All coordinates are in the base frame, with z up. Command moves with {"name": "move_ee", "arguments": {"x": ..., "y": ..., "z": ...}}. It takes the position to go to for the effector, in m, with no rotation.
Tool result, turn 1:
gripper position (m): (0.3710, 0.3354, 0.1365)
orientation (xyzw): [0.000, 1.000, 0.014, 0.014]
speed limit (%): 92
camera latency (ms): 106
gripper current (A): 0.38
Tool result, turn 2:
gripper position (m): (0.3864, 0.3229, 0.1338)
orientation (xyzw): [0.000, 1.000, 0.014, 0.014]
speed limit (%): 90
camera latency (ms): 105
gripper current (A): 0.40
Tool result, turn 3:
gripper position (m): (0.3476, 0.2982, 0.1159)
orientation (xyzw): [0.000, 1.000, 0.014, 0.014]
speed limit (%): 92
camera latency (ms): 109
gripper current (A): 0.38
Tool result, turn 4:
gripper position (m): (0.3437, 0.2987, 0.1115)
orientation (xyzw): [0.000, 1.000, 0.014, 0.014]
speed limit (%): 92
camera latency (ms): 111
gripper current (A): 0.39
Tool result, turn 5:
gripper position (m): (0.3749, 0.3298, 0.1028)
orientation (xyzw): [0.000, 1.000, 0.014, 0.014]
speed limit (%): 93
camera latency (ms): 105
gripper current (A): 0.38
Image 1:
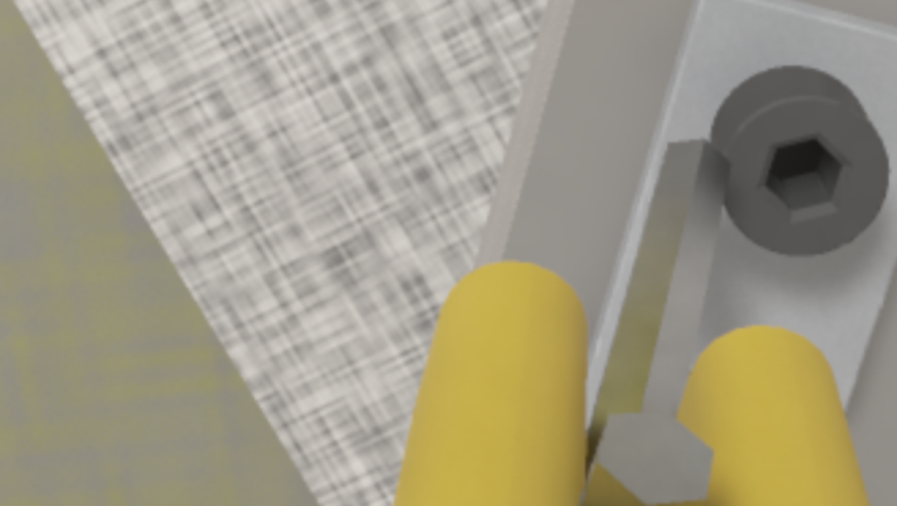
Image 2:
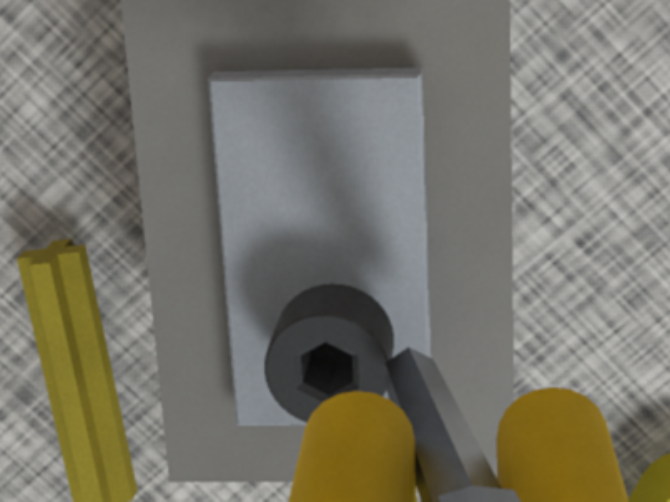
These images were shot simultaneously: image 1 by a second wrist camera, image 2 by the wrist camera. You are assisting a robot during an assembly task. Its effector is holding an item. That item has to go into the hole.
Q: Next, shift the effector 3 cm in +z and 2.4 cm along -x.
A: {"name": "move_ee", "arguments": {"x": 0.3509, "y": 0.3298, "z": 0.1328}}
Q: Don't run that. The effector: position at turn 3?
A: (0.3476, 0.2982, 0.1159)
